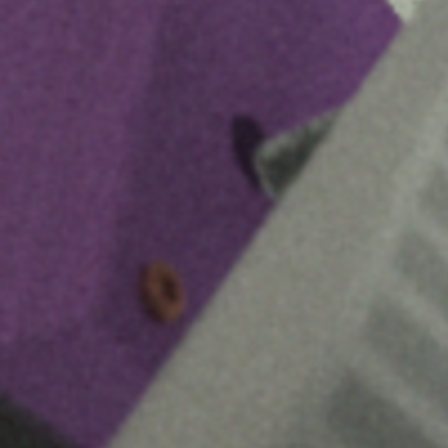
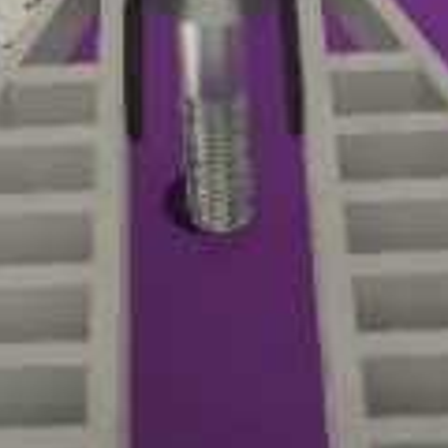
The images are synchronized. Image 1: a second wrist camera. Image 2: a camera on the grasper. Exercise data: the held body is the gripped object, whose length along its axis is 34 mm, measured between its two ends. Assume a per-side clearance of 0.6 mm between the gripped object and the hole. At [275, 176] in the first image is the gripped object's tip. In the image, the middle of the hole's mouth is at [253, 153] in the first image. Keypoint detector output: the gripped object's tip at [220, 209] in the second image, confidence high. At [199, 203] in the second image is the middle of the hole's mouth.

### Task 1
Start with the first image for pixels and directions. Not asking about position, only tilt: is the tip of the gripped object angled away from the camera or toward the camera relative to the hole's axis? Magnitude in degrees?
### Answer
away, 4°
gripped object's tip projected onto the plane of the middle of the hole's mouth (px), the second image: [219, 218]

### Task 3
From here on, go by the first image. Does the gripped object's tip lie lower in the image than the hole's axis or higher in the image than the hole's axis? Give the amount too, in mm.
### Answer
lower, 2.5 mm
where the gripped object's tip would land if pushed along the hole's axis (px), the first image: [262, 181]
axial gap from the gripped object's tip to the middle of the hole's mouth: 1.3 mm

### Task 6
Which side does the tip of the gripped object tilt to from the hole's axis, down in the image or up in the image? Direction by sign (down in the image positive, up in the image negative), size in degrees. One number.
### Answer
5
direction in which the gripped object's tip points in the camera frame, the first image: [-0.83, 0.40, 0.38]
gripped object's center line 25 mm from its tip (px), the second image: [211, 15]
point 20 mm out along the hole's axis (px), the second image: [216, 52]

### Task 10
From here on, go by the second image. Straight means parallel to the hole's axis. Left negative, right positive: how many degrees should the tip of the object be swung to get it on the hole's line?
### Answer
-6°

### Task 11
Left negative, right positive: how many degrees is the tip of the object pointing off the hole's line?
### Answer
6°
